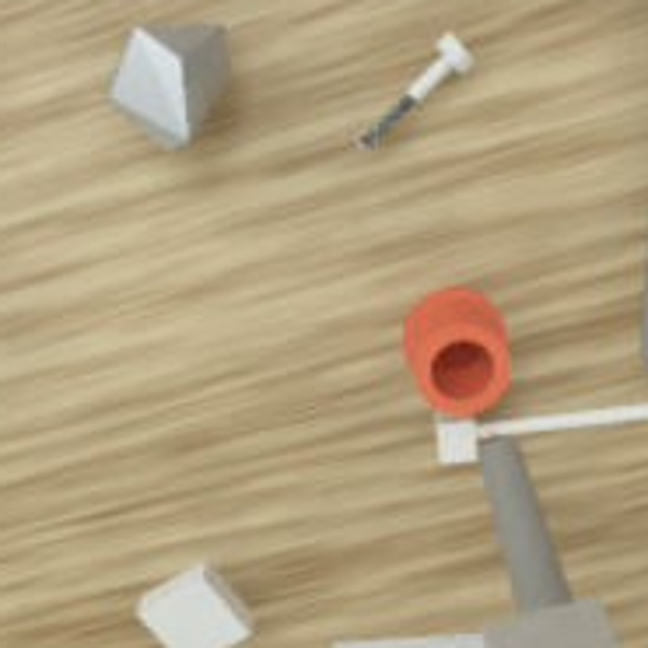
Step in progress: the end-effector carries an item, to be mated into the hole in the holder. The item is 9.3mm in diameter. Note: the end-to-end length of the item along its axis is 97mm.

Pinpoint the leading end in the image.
(493, 434)
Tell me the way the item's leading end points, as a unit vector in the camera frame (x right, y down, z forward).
[0.00, -0.47, 0.88]
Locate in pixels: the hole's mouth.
(462, 370)
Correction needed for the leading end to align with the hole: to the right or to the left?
left
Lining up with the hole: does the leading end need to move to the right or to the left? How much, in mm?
3 mm left
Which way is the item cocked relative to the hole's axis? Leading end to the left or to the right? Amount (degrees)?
0°
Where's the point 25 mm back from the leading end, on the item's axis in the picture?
(509, 487)
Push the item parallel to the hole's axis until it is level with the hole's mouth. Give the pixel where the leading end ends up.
(474, 372)
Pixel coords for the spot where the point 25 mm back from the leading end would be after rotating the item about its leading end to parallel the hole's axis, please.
(509, 487)
